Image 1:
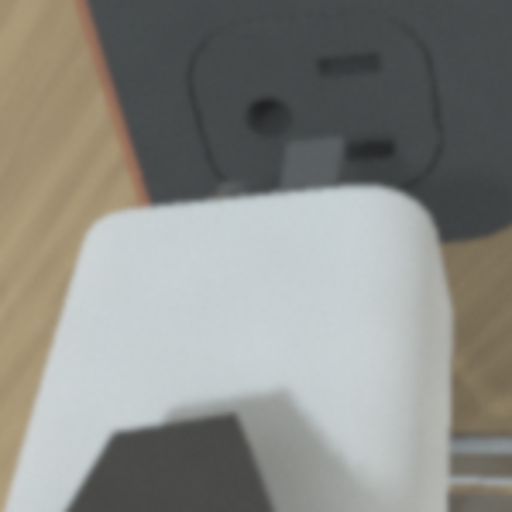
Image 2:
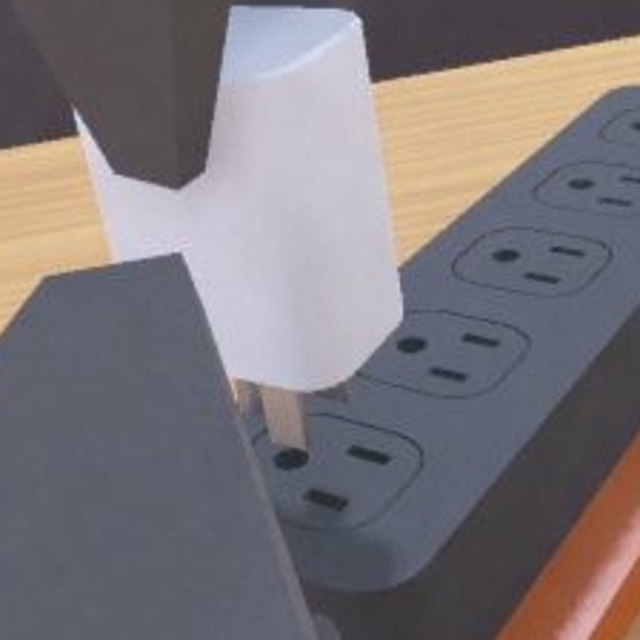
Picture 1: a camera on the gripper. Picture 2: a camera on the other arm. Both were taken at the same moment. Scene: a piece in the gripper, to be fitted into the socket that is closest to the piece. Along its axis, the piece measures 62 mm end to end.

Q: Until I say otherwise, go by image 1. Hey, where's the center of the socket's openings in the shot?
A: [316, 113]
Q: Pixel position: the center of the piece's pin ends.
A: [285, 188]
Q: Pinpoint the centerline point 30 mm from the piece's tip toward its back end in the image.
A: [253, 387]
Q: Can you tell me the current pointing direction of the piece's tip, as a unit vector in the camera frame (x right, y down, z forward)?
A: [0.08, -0.72, 0.69]
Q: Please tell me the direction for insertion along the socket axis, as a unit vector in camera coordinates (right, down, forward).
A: [0.06, -0.68, 0.73]
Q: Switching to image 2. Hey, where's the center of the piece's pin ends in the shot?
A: [285, 415]
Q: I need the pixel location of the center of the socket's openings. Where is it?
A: [320, 468]
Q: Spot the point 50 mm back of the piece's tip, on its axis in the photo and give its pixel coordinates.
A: [225, 117]
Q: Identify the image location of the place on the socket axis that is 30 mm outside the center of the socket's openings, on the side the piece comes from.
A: [300, 303]
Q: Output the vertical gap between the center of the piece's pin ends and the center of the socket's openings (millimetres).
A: 10.9 mm
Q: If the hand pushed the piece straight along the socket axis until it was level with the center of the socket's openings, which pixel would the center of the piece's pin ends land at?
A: [293, 472]
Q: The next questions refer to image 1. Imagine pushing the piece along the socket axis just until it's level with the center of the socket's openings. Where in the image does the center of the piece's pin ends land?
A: [293, 134]
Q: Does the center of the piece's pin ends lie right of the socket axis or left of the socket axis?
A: left
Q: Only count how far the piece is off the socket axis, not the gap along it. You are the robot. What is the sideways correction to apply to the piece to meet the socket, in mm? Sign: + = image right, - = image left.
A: +2.4 mm
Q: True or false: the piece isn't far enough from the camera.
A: False
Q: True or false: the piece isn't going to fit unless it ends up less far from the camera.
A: True
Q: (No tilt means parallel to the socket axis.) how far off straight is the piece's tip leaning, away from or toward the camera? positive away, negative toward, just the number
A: -3°
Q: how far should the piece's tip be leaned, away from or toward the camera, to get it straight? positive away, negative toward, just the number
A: +3°
